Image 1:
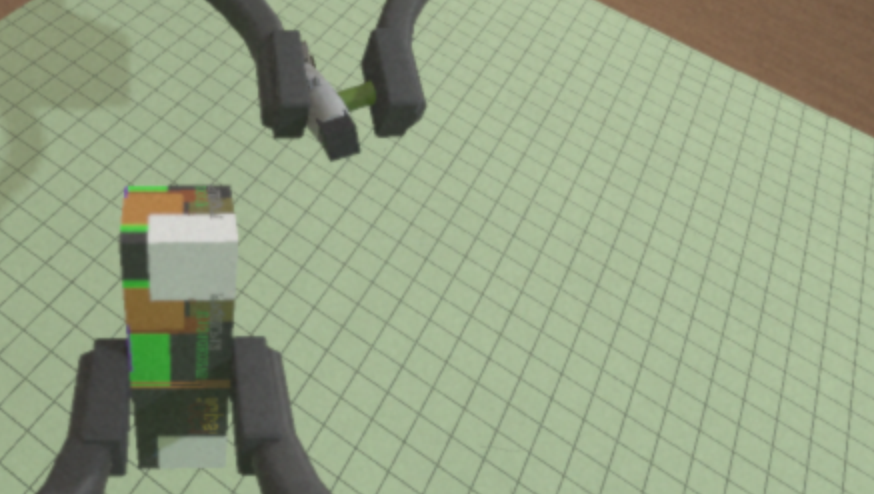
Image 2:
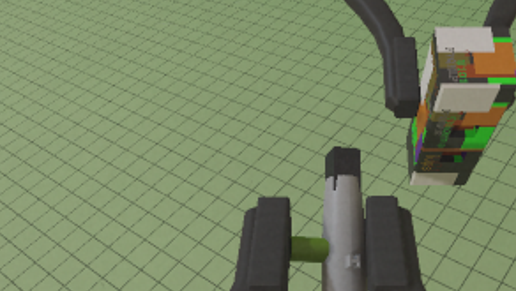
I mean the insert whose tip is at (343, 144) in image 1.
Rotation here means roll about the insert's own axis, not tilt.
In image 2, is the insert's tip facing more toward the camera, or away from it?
Away
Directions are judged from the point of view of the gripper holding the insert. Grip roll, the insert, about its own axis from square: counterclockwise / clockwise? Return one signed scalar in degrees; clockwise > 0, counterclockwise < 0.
17
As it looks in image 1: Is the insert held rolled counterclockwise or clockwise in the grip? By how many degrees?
17° counterclockwise
